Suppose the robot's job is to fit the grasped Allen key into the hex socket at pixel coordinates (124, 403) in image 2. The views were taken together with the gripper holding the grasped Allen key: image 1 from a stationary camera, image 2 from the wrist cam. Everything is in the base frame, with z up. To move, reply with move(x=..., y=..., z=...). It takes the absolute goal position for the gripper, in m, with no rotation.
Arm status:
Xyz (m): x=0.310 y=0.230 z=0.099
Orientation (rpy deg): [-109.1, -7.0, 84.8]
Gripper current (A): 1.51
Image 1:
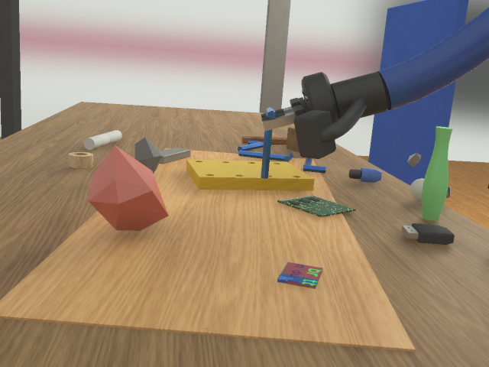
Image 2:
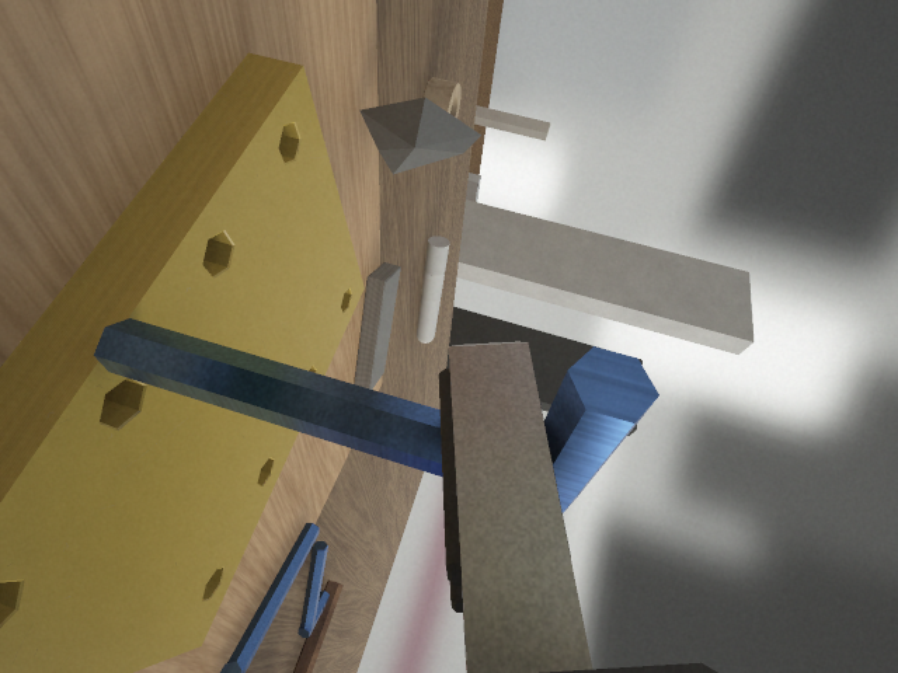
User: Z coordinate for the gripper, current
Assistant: 0.099
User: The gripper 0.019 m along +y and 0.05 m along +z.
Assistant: move(x=0.310, y=0.249, z=0.149)
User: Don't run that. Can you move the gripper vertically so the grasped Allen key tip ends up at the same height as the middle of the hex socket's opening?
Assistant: move(x=0.310, y=0.230, z=0.099)
